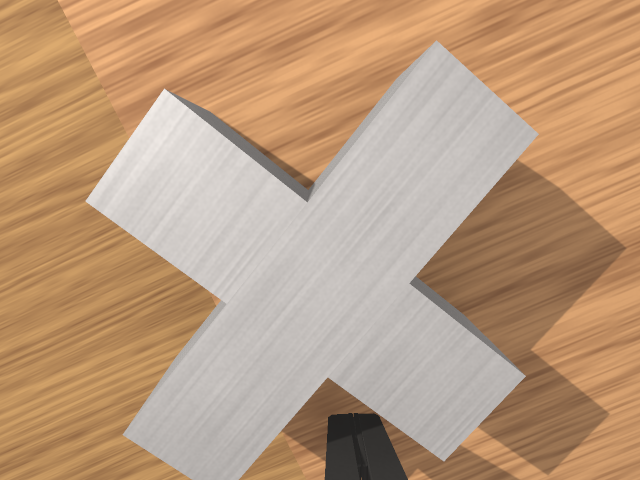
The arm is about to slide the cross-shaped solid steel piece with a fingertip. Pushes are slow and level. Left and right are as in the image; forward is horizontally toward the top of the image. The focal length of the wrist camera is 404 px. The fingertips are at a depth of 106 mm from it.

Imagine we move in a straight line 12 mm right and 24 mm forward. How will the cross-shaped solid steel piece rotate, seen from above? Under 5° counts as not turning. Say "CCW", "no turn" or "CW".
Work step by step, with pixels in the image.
The push goes from (352, 419) to (400, 334).
In the image, it goes mostly up.
The center of mass is at (316, 270). Projected to the push's height, it's at (316, 265).
The push's line passes right of the center of mass.
Pushing up, right of the center of mass, turns it counterclockwise.
Answer: CCW
